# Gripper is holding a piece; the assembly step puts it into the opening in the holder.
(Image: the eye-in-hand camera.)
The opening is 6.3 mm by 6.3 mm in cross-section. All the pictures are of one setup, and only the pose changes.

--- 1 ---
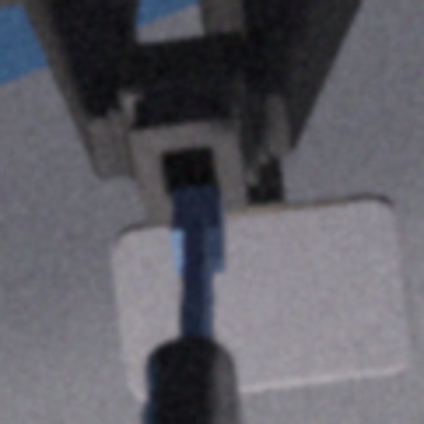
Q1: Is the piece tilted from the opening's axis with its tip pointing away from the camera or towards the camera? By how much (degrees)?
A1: away, 2 degrees

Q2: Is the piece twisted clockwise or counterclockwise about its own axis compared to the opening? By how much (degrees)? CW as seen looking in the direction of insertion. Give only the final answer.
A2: clockwise, 1 degree

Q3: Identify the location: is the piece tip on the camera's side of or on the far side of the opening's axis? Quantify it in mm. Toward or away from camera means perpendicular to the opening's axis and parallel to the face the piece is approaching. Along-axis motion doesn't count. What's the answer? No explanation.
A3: 0 mm

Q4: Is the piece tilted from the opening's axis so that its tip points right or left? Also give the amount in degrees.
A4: 0 degrees
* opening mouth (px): x=189, y=172
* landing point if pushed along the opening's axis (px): x=199, y=168

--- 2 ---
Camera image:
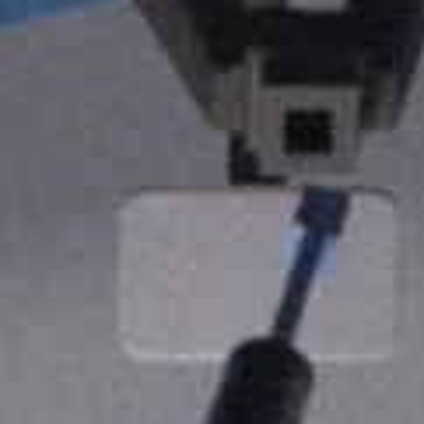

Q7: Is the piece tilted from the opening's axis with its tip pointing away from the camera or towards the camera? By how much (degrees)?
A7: away, 4 degrees

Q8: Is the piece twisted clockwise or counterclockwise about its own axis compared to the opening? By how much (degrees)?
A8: clockwise, 14 degrees

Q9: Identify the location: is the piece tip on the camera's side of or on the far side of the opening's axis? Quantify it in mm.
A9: camera's side, 4 mm

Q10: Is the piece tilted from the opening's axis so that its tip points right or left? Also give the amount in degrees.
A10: right, 11 degrees
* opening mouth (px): x=308, y=131
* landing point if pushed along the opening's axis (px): x=310, y=106
